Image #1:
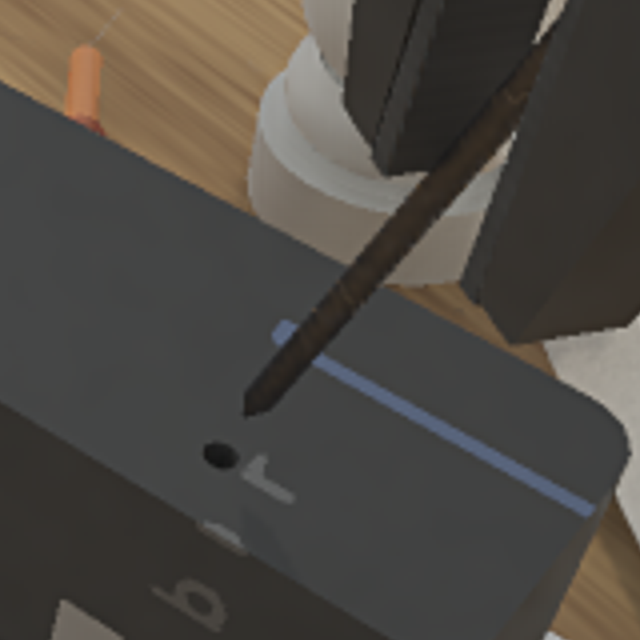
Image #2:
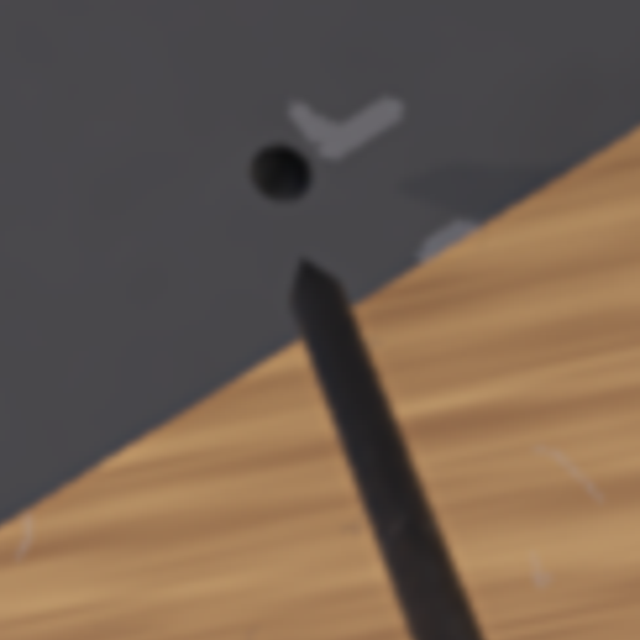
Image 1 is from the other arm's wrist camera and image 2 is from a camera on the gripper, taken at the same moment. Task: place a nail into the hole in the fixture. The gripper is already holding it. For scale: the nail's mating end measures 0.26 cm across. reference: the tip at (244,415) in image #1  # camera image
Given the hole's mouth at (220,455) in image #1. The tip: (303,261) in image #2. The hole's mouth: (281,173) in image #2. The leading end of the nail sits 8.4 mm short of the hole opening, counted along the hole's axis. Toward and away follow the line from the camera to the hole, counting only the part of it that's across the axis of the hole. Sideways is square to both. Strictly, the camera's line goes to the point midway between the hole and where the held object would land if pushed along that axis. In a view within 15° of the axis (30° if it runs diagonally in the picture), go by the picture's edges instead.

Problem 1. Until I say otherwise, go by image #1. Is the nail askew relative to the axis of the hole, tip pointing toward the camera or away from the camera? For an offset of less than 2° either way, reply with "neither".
Away
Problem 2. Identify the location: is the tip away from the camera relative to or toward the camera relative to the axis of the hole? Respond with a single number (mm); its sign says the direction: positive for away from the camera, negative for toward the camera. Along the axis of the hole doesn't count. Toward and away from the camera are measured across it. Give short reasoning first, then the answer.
Image #1: tip at (244,415), hole at (220,455)
Image #2: tip at (303,261), hole at (281,173)
Let g be the gap along the axis, d the offset away from image #1's camera, and s the offset to the right in image #1
s ≈ 0.9 mm
In image #1 it looks 3.8 mm out along the axis: 0.69 g + 0.73 d = 3.8
In image #2 it looks 2.8 mm across the axis (right is positive): -0.99 d + 0.16 s = 2.8
Solving: g = 8.3 mm, d = -2.7 mm
=> -2.7
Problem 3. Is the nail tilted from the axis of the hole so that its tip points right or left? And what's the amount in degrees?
Left, 10°
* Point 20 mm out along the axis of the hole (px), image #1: (270,294)
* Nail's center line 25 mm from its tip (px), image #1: (349,293)
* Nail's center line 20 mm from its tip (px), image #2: (383,470)
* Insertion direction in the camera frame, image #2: [0.02, -0.38, 0.92]
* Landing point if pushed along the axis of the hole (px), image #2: (336,191)
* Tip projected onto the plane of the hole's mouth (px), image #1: (224,480)
